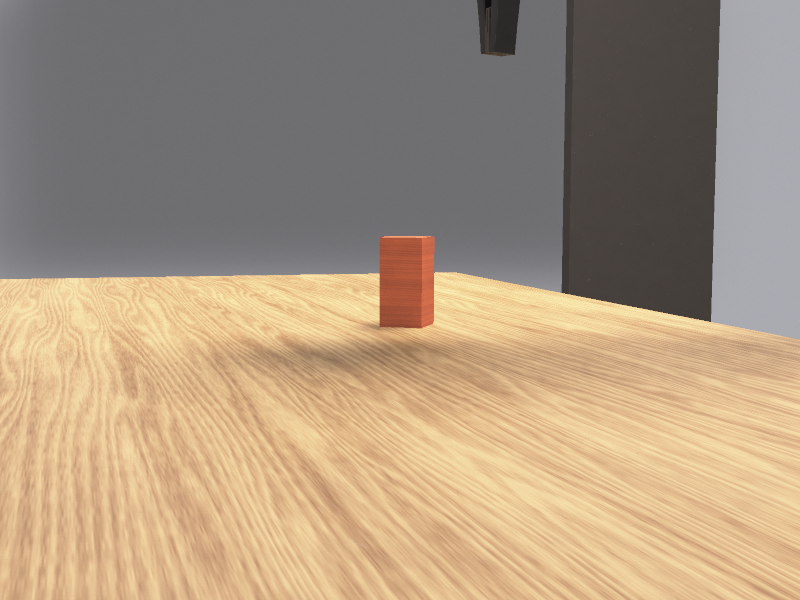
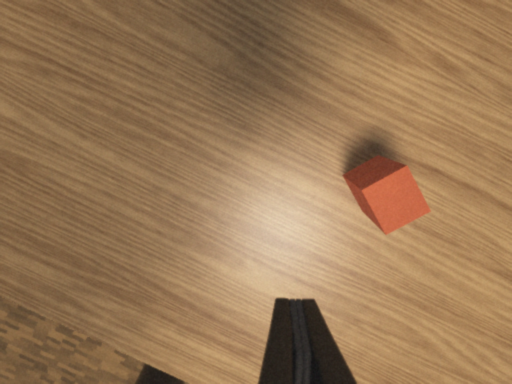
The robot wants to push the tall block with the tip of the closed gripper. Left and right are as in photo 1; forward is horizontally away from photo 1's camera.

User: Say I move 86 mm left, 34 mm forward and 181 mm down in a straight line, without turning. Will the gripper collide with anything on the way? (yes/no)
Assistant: yes
